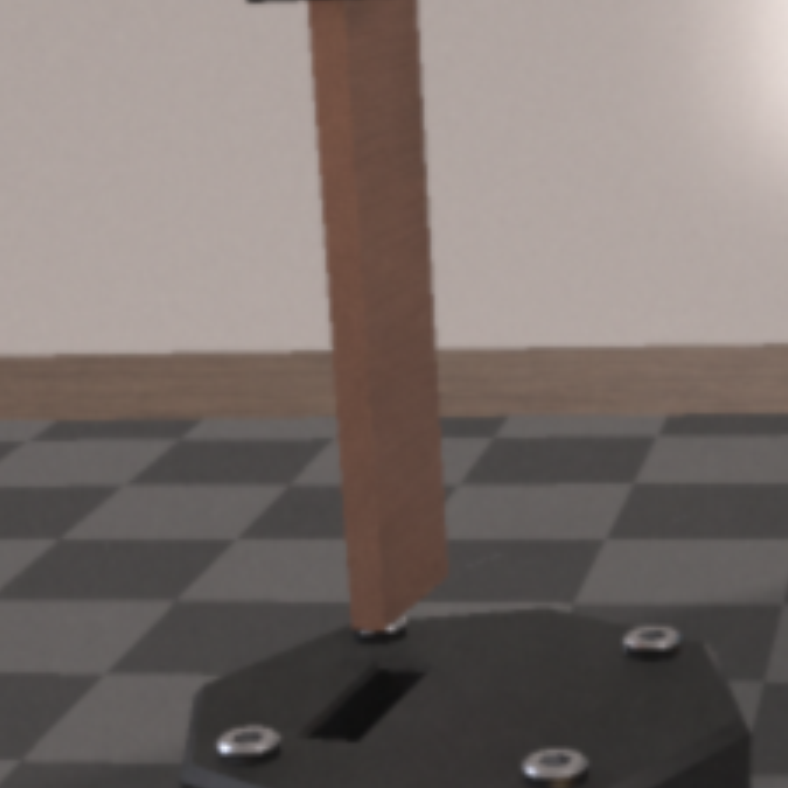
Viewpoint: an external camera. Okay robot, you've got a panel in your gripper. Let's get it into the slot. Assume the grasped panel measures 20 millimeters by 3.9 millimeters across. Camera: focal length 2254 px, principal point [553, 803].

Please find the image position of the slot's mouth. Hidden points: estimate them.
[367, 700]

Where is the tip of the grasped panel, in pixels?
[401, 602]

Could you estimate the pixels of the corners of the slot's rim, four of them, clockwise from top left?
[302, 735], [378, 663], [427, 666], [355, 739]

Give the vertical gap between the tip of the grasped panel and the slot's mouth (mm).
9.6 mm

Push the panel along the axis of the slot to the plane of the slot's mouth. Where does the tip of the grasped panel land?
[408, 681]

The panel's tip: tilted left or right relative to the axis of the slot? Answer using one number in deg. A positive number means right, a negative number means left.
-1

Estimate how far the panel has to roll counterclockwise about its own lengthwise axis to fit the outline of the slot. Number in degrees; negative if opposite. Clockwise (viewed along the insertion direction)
0

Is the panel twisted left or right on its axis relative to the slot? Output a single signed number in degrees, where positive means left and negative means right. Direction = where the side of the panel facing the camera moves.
0

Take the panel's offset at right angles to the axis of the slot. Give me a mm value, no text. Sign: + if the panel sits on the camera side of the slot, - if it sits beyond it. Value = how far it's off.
-4.5

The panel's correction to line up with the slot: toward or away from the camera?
Toward

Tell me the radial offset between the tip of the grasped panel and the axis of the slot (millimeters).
6.7 mm

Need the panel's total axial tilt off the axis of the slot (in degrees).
1 degree
